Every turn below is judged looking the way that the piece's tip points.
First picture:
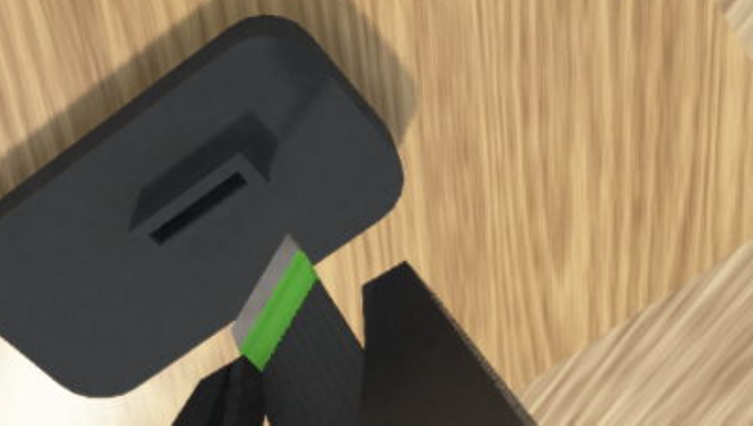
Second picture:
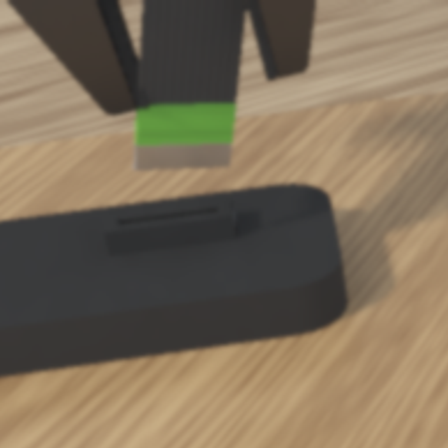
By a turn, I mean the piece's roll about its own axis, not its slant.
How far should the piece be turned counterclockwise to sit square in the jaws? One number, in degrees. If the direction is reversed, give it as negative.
-17
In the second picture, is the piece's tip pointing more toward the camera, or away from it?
Away
